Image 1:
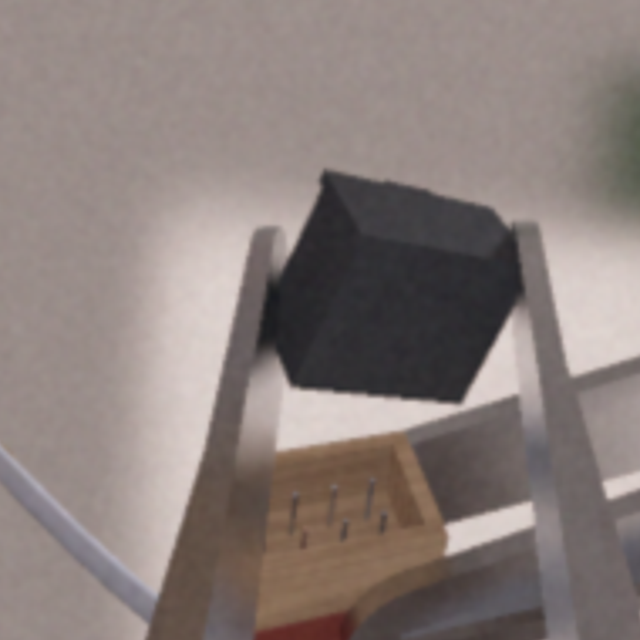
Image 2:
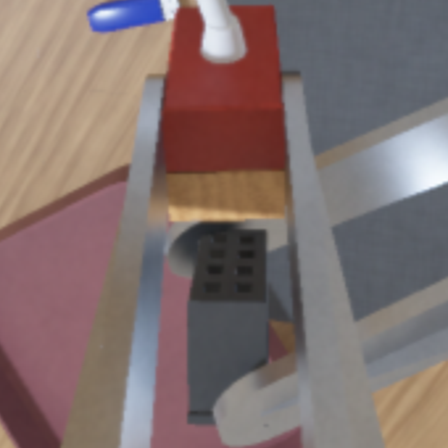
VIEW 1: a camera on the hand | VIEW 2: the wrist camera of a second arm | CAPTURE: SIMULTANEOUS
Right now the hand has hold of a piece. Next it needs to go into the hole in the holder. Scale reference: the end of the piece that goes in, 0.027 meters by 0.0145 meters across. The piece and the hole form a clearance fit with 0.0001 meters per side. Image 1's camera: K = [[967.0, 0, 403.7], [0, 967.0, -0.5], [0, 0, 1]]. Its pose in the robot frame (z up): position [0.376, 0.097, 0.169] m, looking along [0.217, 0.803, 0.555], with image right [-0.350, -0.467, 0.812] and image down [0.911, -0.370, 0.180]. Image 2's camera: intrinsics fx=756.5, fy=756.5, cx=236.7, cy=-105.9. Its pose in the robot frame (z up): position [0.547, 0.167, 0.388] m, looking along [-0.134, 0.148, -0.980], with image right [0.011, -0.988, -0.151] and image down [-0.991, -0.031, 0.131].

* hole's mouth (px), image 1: (321, 499)
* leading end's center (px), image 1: (361, 361)
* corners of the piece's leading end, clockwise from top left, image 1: (260, 315), (420, 337), (461, 407), (288, 390)
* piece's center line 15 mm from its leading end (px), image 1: (406, 271)
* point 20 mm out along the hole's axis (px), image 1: (336, 391)
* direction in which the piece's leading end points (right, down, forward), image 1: [-0.42, 0.88, 0.20]
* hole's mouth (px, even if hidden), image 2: (228, 154)
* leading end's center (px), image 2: (230, 261)
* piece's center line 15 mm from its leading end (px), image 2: (231, 332)
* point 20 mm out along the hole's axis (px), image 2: (231, 232)
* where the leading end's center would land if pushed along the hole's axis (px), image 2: (226, 166)
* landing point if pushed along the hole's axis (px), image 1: (341, 494)
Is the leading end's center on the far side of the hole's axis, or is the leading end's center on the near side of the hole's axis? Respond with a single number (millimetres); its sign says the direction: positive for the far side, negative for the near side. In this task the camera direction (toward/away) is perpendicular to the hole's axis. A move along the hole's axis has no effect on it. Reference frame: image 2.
-3.1
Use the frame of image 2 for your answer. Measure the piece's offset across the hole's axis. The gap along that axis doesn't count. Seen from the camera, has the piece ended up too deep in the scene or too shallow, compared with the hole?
Too shallow
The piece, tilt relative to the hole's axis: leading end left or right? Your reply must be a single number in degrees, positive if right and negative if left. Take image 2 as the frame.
2
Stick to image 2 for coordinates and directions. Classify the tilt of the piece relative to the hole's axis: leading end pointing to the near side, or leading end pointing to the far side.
far side
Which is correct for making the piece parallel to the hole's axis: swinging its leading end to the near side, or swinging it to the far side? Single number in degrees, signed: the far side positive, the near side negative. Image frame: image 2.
-19
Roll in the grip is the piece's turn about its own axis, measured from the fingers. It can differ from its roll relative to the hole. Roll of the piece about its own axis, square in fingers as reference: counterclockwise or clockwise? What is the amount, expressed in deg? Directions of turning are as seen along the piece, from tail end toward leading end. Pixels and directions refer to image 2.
25 degrees counterclockwise
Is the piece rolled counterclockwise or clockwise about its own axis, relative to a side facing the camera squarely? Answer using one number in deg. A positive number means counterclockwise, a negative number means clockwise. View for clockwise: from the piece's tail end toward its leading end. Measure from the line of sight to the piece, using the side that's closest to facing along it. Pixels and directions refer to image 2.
4
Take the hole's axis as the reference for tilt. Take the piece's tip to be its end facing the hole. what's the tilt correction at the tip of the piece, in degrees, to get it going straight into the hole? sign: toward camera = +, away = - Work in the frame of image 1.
-8°
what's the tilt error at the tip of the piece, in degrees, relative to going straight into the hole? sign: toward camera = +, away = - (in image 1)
+8°
